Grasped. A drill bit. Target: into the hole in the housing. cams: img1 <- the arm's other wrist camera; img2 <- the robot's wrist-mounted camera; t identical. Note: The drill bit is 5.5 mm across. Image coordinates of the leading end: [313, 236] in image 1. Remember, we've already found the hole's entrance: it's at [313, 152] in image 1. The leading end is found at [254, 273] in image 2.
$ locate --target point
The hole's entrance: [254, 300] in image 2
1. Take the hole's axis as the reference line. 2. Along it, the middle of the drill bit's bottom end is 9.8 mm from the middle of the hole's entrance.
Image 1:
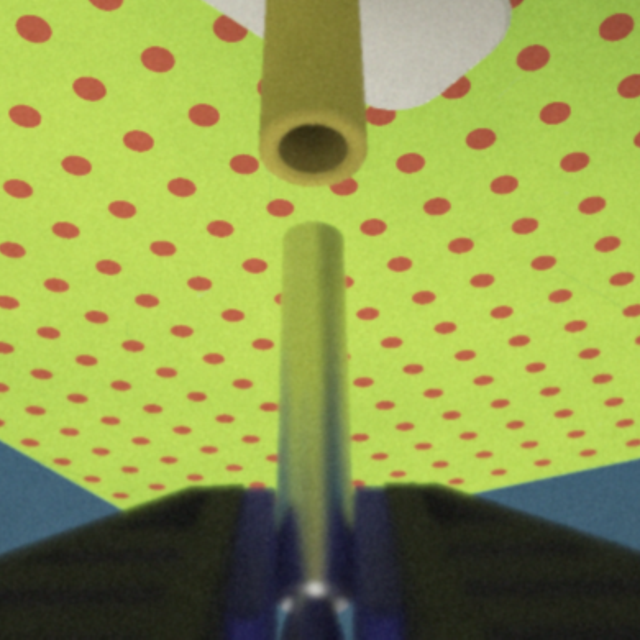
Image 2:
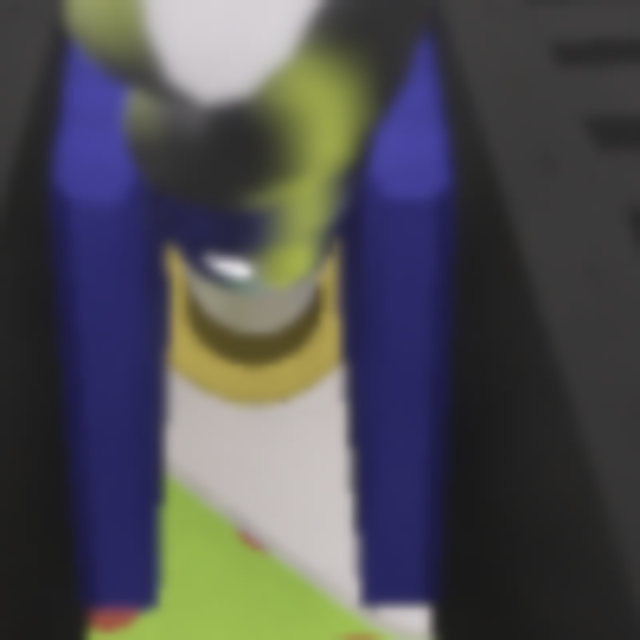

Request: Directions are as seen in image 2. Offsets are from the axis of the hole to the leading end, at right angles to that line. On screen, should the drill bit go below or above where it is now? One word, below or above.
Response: below
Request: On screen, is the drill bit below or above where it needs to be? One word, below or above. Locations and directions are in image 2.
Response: above
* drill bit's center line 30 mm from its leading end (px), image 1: [314, 577]
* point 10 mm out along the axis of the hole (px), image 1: [313, 233]
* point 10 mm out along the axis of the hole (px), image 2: [254, 287]
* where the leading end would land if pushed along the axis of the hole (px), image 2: [254, 286]
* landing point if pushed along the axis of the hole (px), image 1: [313, 157]
